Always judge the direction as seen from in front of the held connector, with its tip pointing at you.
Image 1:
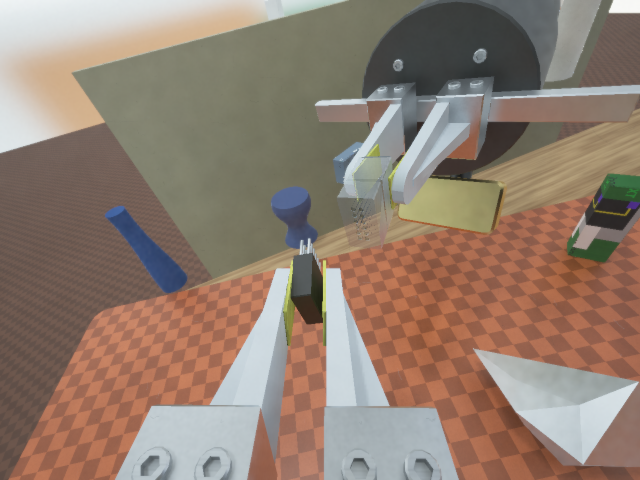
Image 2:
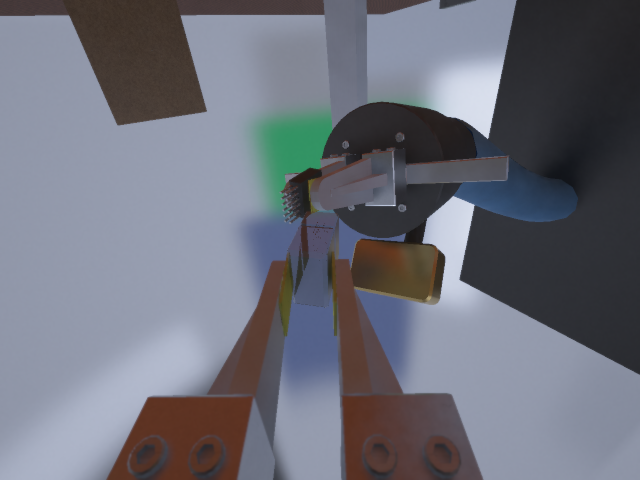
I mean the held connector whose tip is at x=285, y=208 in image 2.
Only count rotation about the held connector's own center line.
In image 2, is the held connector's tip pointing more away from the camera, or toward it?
toward
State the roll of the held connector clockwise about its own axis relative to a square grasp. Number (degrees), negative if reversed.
13.6
